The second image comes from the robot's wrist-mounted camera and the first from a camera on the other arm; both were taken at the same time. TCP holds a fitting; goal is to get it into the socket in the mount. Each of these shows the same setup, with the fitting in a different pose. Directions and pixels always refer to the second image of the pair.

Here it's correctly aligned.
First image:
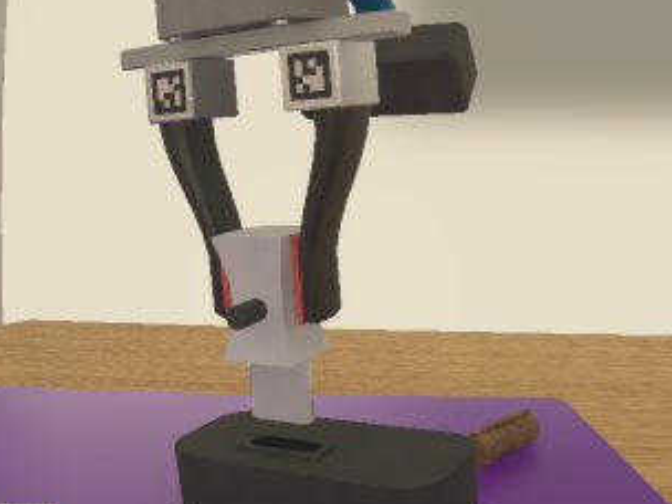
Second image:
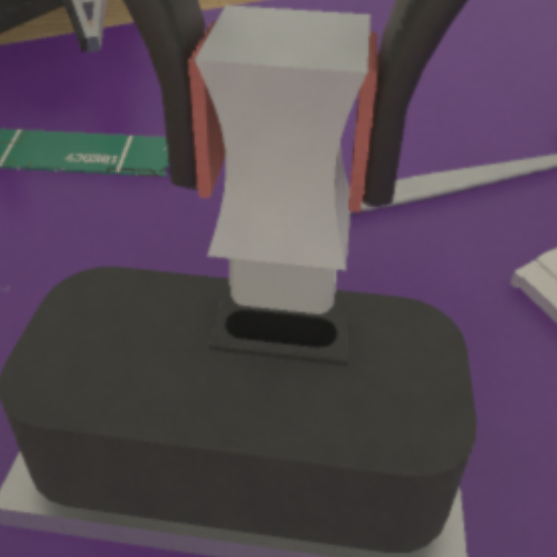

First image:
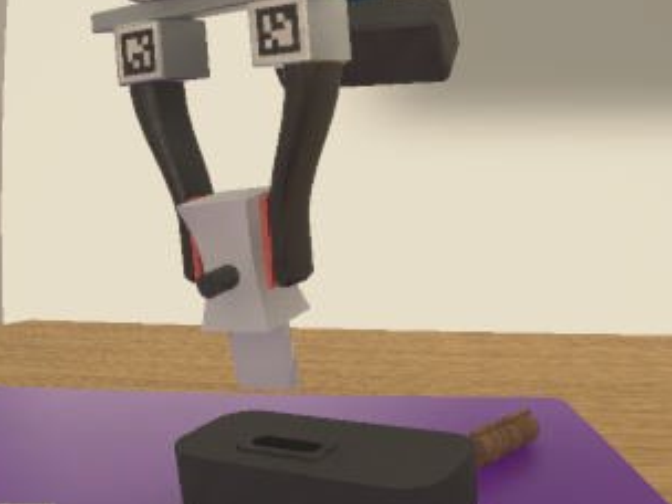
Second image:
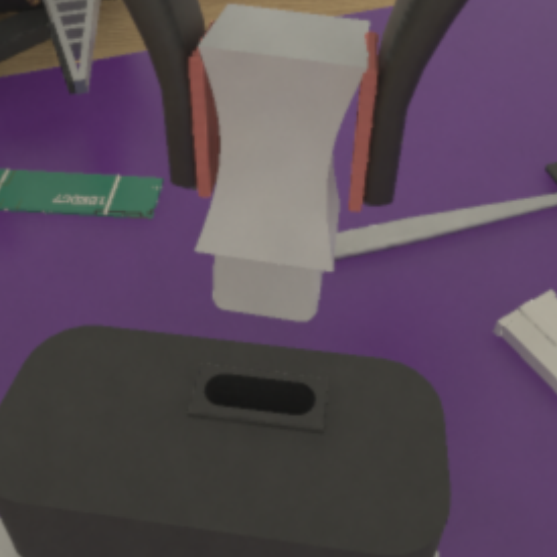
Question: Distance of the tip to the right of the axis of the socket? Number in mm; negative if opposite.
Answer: 0.9
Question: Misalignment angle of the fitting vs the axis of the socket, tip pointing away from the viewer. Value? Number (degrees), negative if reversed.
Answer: -3.7
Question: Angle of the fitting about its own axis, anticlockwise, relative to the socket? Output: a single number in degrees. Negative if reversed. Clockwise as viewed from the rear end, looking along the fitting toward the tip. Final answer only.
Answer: 0.0
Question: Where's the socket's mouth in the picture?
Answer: (259, 393)
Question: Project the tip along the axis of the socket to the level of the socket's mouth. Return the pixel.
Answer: (263, 371)
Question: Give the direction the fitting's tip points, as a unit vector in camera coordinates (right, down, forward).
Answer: [-0.09, 0.84, 0.54]
